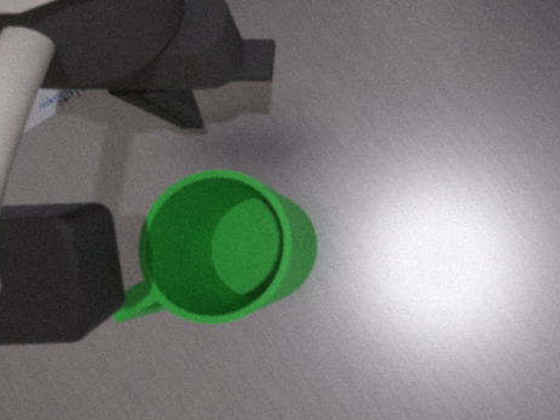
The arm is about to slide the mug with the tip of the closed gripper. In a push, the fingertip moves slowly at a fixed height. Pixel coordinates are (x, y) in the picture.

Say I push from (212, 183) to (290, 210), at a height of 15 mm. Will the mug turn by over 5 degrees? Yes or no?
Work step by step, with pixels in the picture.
In the picture, it goes mostly right.
The center of mass is at (236, 252). Projected to the push's height, it's at (247, 252).
The push's line passes above the center of mass.
Pushing right, above the center of mass, turns it clockwise.
Answer: Yes
